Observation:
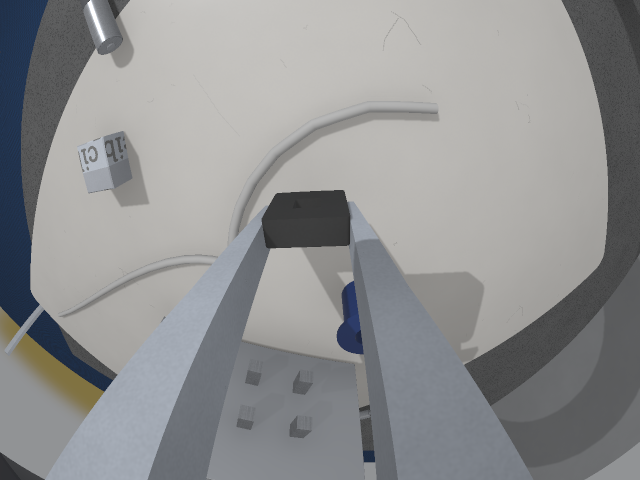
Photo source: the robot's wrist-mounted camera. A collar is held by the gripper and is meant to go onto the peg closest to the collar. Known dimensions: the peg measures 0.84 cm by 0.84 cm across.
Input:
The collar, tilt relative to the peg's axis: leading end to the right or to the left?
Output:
right
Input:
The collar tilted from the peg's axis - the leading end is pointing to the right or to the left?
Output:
right
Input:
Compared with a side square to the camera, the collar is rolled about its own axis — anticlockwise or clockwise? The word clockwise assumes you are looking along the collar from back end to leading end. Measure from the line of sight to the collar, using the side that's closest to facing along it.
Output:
clockwise
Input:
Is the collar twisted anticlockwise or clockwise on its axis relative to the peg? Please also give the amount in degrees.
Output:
clockwise, 1°
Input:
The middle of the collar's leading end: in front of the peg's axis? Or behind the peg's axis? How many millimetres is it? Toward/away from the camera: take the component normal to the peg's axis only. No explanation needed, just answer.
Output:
behind, 7 mm
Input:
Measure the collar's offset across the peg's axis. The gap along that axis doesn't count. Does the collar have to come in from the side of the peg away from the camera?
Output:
Yes
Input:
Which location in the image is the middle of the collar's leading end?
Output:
(309, 228)
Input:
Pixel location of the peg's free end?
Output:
(255, 365)
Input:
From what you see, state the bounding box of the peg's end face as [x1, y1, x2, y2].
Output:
[247, 358, 263, 373]
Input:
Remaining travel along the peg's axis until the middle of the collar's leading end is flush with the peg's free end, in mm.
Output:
92 mm
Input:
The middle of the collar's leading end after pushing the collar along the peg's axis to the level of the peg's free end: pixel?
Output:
(266, 358)
